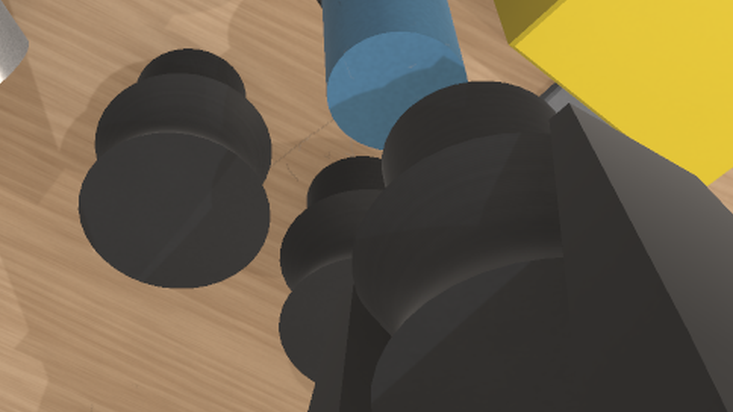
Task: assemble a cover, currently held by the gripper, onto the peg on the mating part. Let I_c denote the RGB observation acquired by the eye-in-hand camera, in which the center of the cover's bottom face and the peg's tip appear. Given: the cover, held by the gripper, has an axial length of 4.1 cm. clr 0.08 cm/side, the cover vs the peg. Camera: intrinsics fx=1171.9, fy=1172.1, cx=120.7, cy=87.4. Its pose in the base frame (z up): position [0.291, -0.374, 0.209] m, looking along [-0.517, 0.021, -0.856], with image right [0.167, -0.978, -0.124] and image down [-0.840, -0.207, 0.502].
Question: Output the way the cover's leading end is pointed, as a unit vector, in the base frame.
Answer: [0.01, 0.05, -1.00]
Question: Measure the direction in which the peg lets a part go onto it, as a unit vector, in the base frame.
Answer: [0.00, 0.00, -1.00]
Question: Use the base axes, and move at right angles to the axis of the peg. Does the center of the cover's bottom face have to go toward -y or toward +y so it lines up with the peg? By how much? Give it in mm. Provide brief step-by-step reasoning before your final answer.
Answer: Move to the right ≈ -8.0 mm, along [0.44, -0.90, 0.00]
Move away from the viewer ≈ -4.7 mm, along [-0.90, -0.44, 0.00]
y: -8.0 × -0.9 + -4.7 × -0.44 = 9.3 mm
Final answer: +y, 9.3 mm
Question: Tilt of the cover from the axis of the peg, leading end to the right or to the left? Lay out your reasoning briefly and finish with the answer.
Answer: Leading end at x=473, y=157
30 mm back along its center line: x=524, y=318
If it were straight, that would be at x=511, y=314
The difference has a component of 12.5 px to the right
At about 9.88 px/mm, that's 12.5 / 9.88 = 1.3 mm
Its back end leans asin(1.3 / 30) = 2° that way, so its leading end points to the left
Final answer: left
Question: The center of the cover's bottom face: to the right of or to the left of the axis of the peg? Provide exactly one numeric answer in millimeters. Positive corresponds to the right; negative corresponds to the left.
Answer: 8.0
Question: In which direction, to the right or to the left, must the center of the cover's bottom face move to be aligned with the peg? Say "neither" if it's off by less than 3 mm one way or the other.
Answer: left
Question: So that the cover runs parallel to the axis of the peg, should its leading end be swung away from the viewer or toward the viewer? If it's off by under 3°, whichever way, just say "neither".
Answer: neither
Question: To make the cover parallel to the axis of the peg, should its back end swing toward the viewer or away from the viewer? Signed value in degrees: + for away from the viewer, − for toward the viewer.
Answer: -2
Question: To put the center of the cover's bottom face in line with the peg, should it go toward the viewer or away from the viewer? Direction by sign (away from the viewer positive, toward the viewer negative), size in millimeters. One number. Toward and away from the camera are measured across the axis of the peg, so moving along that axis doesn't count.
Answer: -4.7
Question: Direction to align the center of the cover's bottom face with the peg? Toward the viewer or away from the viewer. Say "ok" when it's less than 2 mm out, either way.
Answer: toward
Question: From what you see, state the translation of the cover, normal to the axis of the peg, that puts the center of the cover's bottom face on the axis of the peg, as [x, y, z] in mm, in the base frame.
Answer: [0.7, 9.2, 0.0]
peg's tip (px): x=396, y=93
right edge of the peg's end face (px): x=467, y=79
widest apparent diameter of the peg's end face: 142 px
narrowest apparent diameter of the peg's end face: 118 px
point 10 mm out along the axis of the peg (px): x=402, y=132
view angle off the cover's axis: 36°
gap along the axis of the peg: 11.4 mm
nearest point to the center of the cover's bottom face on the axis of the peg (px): x=403, y=138
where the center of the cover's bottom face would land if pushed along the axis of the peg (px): x=462, y=111
